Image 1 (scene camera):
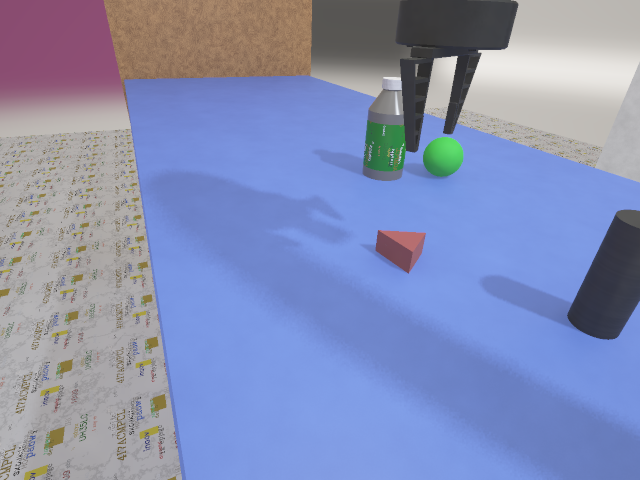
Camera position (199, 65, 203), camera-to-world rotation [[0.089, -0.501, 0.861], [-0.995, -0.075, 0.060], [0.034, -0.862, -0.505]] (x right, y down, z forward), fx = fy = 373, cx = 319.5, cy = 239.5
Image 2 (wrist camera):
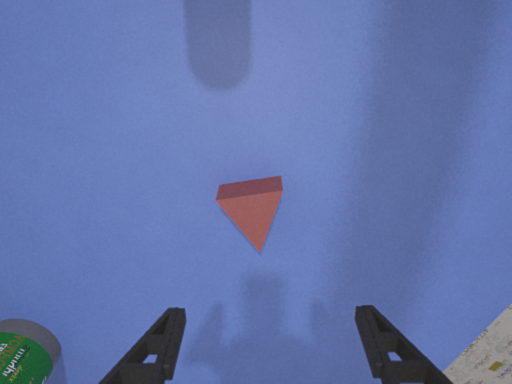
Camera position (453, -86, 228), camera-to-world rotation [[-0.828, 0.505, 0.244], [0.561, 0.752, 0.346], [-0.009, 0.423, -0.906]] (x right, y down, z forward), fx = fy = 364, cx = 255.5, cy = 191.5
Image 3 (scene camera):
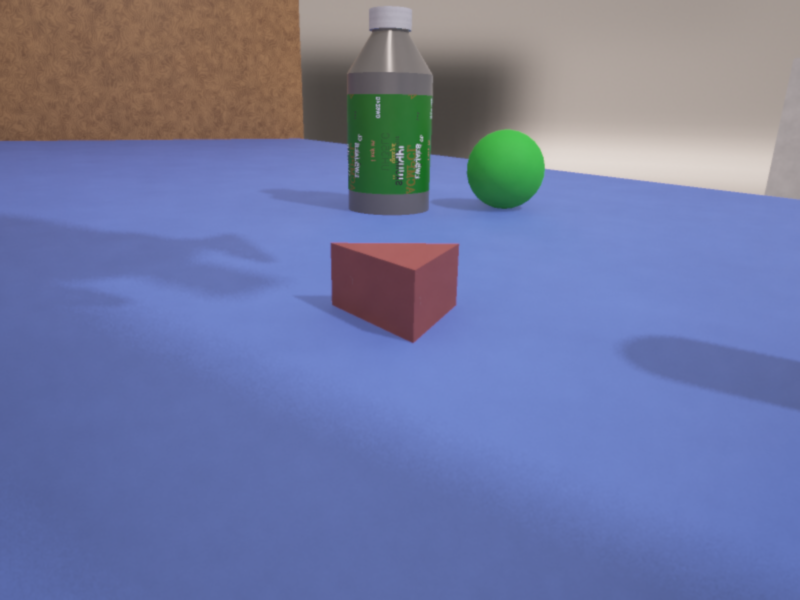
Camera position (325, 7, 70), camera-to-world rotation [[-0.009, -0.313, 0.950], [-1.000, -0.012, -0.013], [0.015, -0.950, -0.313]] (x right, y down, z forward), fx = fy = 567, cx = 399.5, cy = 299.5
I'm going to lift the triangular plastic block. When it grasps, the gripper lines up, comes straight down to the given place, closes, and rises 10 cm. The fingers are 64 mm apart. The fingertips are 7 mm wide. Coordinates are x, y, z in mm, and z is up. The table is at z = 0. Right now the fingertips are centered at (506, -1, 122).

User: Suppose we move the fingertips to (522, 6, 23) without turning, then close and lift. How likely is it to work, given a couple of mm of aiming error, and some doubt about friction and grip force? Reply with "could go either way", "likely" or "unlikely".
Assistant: could go either way

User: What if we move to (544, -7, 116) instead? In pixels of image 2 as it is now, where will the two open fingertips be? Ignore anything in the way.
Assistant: (107, 332) and (261, 330)

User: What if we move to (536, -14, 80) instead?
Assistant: (137, 260) and (267, 258)

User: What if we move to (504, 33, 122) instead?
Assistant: (241, 364) and (397, 362)

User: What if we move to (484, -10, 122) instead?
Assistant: (216, 271) and (396, 269)

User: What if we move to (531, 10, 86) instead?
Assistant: (171, 296) and (301, 294)

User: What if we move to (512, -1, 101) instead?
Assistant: (183, 284) and (329, 283)

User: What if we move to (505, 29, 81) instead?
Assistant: (239, 291) and (364, 290)
